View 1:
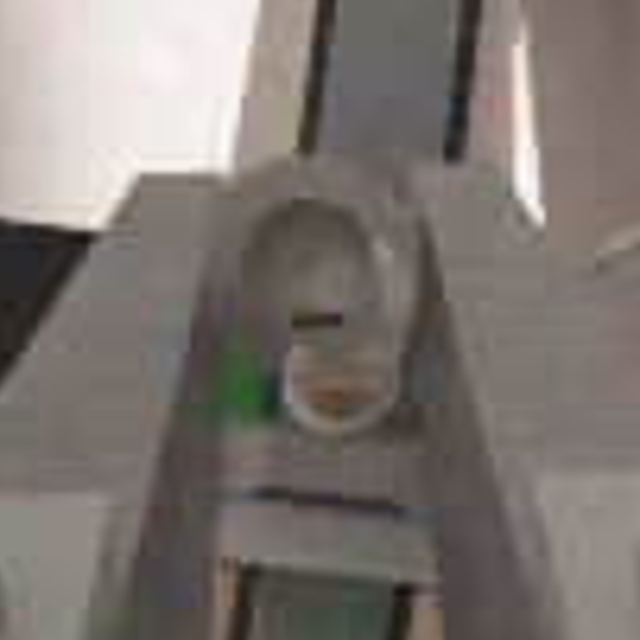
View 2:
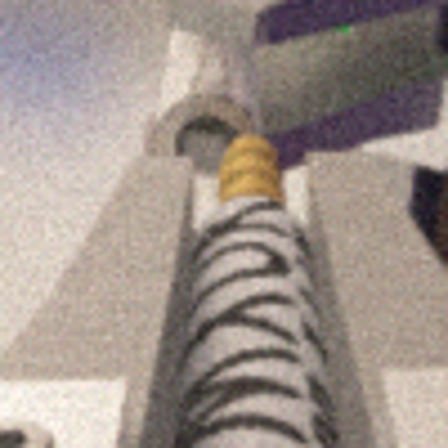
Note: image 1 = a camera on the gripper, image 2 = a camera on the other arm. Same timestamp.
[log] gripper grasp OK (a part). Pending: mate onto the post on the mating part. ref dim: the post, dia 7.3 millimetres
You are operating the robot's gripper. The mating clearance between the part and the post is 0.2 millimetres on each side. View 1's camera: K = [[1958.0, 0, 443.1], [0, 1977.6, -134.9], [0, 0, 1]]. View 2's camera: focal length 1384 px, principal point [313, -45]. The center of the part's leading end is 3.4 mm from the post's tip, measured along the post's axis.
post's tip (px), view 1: [337, 374]
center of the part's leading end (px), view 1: [337, 309]
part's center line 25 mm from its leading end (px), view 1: [325, 292]
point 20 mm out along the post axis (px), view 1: [334, 370]
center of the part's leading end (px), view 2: [206, 146]
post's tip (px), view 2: [250, 160]
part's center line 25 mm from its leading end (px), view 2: [211, 86]
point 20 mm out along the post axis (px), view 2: [249, 111]
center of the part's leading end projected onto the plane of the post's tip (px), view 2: [206, 155]
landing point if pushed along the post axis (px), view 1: [337, 311]

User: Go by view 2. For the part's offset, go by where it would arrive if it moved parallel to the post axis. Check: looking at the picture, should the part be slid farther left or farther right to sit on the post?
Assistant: Farther right

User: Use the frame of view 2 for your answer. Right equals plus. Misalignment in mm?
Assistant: -5.1 mm

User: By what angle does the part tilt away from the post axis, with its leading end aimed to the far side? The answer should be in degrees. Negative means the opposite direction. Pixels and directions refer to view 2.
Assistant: 1.3

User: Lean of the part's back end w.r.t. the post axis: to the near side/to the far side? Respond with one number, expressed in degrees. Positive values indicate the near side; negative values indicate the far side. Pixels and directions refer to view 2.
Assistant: 1.3
